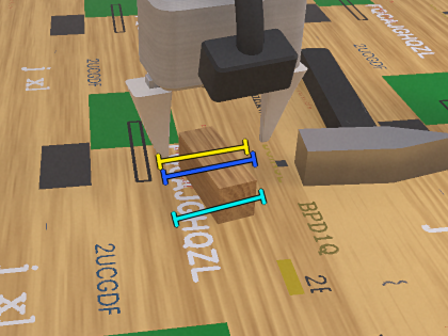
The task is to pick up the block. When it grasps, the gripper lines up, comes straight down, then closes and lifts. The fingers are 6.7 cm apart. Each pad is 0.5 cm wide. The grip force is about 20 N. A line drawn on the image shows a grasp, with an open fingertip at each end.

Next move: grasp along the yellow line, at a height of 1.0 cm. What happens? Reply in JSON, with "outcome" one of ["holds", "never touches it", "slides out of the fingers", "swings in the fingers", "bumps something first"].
{"outcome": "holds"}
